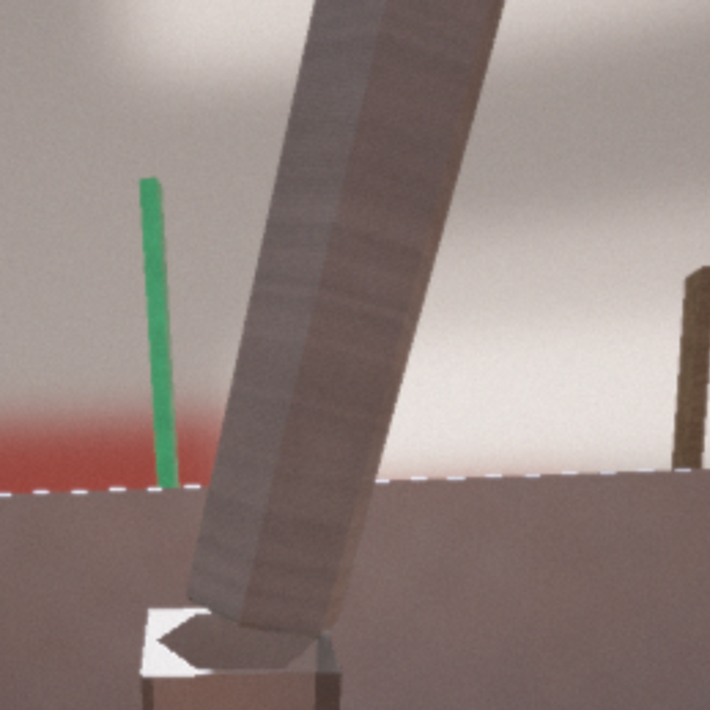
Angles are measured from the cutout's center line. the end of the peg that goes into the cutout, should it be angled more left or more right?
right

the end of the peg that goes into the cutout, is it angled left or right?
left

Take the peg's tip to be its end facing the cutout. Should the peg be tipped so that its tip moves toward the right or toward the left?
Its tip should move toward the right.

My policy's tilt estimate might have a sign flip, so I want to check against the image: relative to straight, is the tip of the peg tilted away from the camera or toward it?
The tip is tilted toward the camera.

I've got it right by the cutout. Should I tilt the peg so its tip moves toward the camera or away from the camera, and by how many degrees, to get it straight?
Tip away from the camera, 9°

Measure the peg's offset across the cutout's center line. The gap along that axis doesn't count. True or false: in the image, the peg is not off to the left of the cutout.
True

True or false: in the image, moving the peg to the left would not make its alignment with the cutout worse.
True

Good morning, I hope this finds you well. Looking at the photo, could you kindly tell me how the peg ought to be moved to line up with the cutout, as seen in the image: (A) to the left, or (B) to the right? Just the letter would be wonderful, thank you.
A
